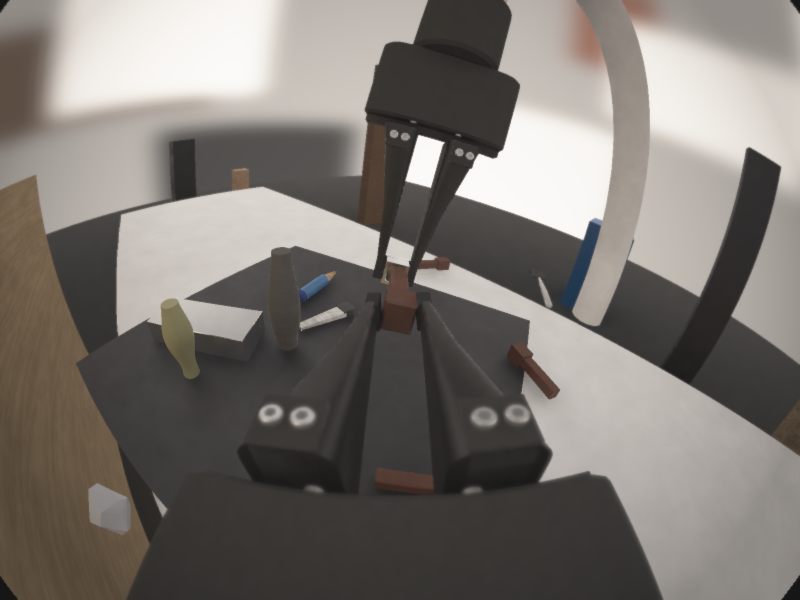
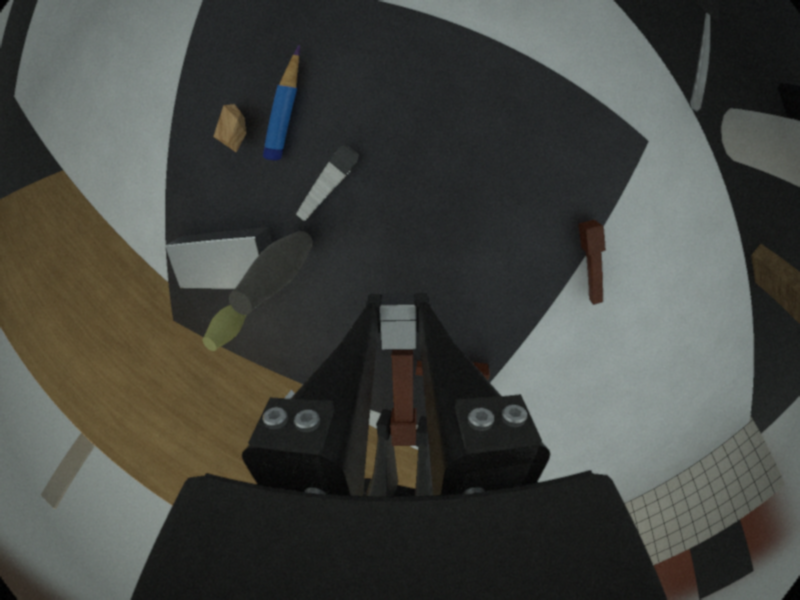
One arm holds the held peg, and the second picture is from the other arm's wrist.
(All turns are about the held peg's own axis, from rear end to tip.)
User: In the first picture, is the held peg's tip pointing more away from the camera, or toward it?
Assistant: away

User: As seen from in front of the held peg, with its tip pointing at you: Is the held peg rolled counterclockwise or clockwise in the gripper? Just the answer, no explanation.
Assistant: counterclockwise
